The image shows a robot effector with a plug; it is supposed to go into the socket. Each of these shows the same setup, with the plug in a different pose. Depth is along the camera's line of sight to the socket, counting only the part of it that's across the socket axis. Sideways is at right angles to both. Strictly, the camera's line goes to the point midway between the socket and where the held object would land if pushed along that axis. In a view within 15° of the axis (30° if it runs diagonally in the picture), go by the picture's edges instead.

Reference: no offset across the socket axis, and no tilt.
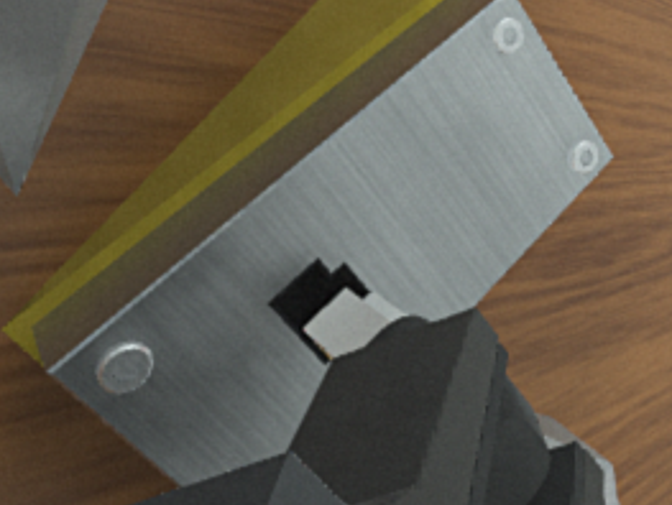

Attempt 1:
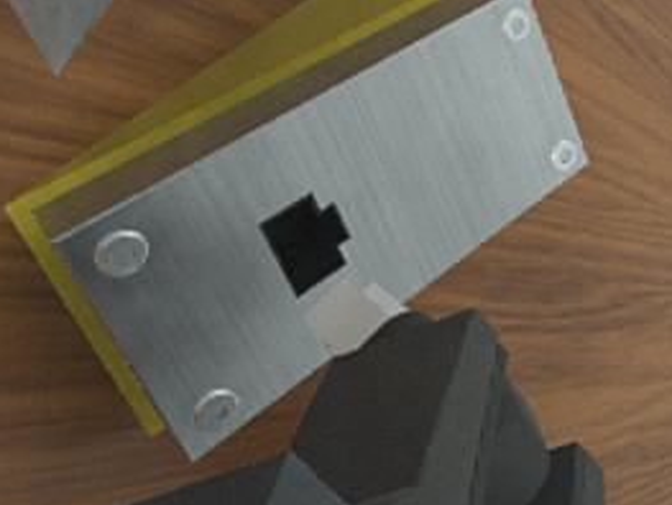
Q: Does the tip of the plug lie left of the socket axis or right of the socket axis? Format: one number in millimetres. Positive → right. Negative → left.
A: -1.5
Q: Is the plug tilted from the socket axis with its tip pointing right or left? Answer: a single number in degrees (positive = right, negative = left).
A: 2
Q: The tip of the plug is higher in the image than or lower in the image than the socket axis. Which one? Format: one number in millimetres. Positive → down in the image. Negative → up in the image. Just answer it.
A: 5.3
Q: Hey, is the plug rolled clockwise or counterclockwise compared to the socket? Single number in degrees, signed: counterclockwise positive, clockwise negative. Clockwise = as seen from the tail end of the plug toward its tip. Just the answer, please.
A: 11
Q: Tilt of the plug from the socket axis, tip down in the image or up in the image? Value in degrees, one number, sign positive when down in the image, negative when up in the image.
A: -2
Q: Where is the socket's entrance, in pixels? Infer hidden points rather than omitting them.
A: [304, 245]

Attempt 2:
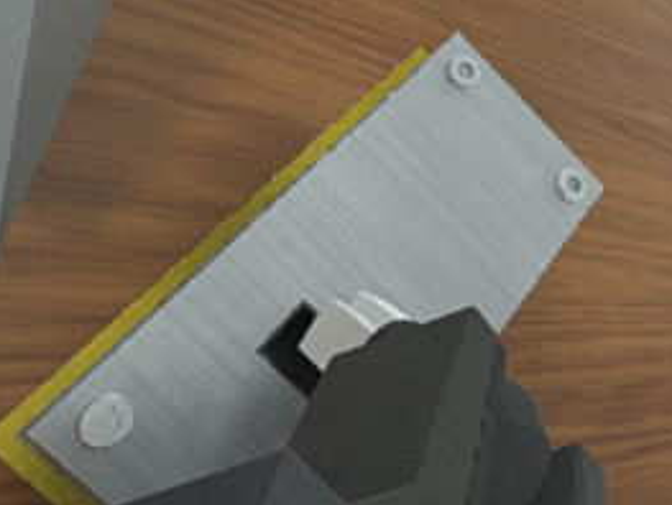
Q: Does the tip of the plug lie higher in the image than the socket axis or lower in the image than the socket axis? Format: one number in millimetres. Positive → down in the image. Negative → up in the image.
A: -1.5
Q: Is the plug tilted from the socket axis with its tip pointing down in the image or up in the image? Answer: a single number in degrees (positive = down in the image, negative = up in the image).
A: -25
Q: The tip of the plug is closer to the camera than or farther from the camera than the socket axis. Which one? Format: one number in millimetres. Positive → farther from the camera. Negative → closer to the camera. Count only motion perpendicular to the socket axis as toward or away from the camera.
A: 2.9
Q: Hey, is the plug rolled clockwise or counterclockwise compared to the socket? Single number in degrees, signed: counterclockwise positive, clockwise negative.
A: 20
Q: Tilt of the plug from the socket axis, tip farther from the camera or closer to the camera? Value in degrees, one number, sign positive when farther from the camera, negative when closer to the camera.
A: -1
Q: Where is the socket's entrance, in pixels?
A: [316, 358]

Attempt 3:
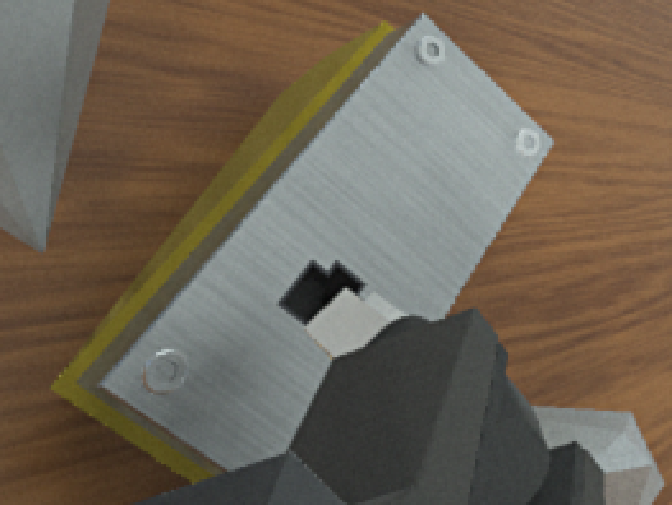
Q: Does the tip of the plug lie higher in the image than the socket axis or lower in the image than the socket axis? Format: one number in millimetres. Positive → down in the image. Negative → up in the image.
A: 4.3
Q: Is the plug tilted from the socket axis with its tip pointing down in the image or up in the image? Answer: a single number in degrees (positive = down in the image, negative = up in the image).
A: -19
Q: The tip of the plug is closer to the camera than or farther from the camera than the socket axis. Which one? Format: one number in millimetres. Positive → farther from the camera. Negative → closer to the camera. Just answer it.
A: -7.2
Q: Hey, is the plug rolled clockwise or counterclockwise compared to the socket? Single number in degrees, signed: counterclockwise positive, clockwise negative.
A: -6
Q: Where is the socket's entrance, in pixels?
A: [326, 306]

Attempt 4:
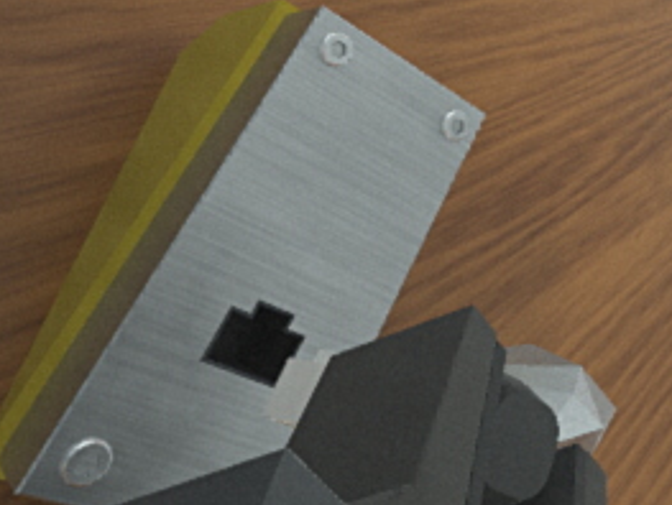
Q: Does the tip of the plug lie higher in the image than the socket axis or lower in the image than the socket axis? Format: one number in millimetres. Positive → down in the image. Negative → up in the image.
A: 2.3
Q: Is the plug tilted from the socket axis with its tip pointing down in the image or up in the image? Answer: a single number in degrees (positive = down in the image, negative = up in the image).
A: 8
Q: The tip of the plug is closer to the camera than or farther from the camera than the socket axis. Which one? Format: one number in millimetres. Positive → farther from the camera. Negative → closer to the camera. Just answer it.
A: -2.7
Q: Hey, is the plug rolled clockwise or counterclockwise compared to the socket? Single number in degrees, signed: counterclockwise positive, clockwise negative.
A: -1
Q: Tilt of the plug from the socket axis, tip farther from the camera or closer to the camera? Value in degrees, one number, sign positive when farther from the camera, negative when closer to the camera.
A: -3
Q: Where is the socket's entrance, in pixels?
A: [254, 348]

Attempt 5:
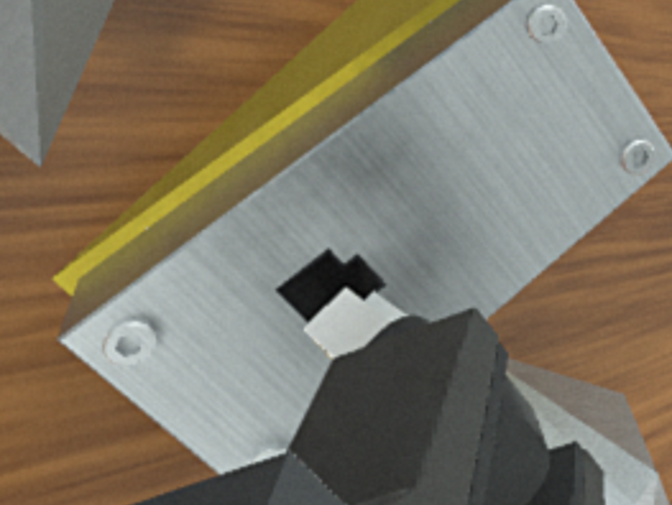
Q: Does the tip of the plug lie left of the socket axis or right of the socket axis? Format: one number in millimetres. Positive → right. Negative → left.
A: 1.1
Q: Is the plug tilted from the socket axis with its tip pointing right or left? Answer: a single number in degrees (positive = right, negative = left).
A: -16
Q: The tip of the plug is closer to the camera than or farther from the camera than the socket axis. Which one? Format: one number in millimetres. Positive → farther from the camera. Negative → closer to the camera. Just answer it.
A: 1.9
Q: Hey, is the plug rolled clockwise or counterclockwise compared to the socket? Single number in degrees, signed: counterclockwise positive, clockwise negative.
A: -2
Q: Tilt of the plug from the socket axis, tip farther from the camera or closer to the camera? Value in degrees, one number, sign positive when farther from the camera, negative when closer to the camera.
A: 4
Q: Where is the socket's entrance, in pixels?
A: [333, 300]

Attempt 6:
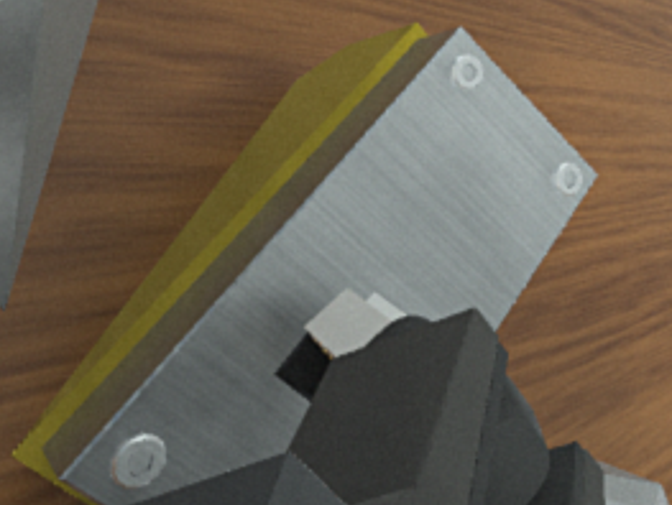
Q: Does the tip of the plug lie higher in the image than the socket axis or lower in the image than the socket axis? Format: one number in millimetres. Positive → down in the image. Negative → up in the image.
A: -5.0
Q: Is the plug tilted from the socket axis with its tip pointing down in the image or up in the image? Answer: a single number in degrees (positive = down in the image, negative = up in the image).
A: -10
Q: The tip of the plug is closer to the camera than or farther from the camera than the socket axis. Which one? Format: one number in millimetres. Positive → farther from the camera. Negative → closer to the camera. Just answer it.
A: -4.3
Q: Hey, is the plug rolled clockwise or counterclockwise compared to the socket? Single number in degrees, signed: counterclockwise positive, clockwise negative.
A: -8
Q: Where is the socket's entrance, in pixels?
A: [330, 374]

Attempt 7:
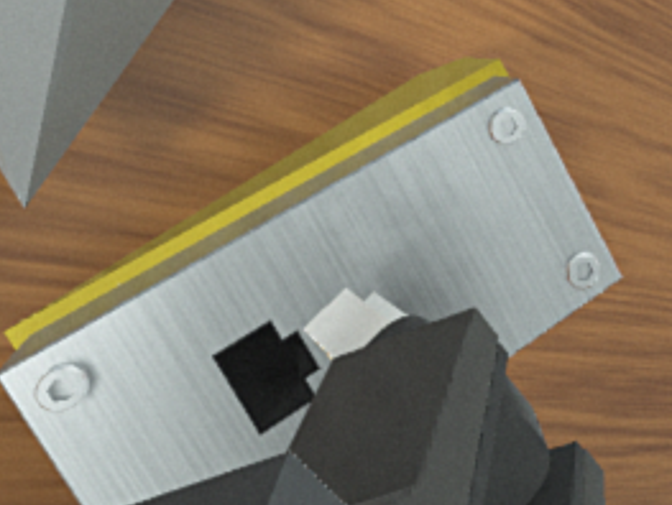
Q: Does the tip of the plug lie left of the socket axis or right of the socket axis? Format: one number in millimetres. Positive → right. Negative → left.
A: 10.9
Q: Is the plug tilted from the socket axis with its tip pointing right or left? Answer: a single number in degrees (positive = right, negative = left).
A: -17
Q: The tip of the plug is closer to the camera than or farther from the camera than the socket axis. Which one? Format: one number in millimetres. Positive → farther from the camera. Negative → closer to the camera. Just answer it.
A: -7.0
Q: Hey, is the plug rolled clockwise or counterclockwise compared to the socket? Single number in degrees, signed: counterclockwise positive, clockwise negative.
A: 9
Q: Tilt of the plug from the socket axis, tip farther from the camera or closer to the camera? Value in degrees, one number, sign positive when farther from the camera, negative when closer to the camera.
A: -7
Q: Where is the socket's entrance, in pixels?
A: [265, 377]
